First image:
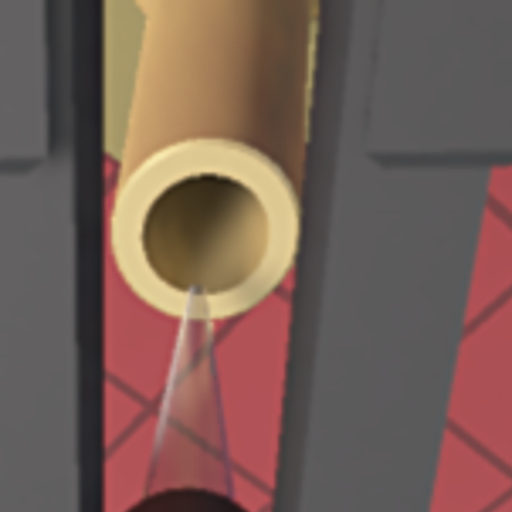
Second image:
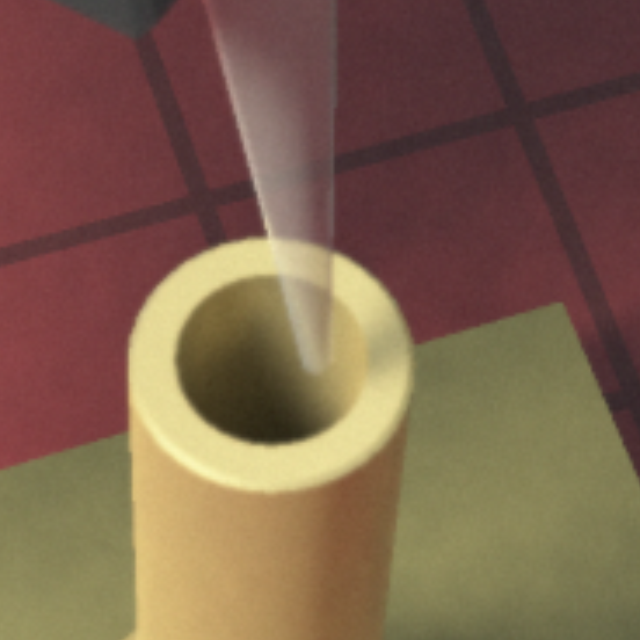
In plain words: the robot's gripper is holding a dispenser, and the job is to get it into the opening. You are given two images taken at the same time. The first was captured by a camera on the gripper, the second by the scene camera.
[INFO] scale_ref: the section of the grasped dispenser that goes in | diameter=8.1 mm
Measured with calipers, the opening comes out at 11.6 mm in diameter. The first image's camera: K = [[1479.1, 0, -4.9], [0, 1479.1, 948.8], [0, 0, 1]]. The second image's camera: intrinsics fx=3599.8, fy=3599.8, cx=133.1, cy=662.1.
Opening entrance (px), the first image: (205, 236)
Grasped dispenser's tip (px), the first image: (197, 293)
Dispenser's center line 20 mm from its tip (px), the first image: (192, 400)
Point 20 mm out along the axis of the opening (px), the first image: (190, 370)
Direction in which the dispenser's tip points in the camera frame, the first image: [0.11, -0.73, 0.67]
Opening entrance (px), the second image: (271, 359)
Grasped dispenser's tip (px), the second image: (317, 361)
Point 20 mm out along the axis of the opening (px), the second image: (278, 185)
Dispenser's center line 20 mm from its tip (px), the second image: (290, 150)
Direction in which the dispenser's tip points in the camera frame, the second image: [0.12, 0.49, 0.86]
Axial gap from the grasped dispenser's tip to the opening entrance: 3.7 mm
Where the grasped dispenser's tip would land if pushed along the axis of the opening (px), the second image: (315, 391)
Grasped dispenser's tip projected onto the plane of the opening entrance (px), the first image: (200, 271)
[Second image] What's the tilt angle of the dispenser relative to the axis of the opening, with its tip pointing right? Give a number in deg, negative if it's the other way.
6.2
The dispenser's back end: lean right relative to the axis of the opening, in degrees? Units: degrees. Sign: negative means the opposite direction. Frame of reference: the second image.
-6.2
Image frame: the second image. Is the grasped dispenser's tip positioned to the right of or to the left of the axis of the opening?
Right
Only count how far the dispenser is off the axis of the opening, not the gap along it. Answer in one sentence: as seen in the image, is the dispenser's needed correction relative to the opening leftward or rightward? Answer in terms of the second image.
Its needed correction is leftward.
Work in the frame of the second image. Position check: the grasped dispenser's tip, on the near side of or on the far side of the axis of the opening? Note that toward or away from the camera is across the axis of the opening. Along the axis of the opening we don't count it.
Near side
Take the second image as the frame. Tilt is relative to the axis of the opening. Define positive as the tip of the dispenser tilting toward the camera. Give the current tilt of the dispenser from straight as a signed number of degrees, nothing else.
6.1
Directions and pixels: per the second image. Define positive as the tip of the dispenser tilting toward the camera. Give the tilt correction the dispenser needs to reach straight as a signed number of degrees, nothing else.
-6.1
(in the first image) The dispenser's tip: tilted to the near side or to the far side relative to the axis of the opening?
Far side
